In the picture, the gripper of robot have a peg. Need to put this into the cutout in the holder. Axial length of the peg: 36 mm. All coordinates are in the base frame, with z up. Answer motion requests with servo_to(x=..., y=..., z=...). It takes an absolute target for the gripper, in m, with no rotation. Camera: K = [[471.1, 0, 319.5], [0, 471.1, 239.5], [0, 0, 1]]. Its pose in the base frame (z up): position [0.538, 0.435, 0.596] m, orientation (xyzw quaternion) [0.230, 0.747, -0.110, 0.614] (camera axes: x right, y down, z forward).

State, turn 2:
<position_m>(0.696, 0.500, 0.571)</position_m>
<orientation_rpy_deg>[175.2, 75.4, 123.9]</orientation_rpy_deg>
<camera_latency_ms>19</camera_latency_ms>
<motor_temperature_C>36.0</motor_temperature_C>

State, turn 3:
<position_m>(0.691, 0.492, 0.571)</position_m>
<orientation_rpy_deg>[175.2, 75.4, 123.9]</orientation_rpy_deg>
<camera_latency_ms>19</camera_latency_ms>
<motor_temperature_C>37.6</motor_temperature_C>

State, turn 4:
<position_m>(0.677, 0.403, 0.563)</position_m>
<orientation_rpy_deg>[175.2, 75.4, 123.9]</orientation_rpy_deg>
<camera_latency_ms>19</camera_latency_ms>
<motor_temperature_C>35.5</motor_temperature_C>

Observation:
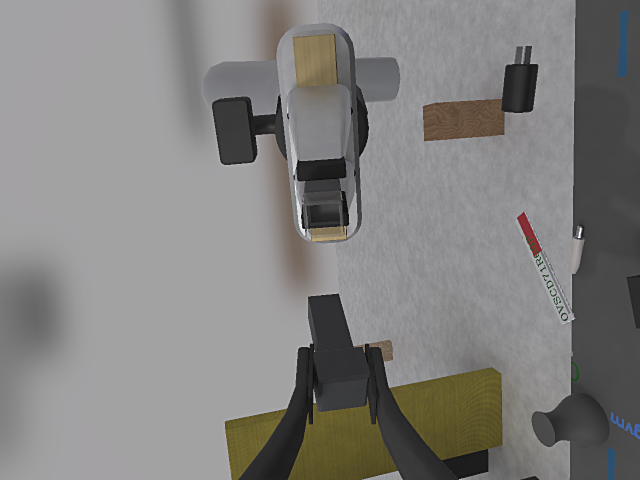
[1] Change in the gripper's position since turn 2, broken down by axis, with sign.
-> (-0.019, -0.097, -0.008)
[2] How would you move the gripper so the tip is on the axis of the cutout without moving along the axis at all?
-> servo_to(x=0.655, y=0.386, z=0.562)
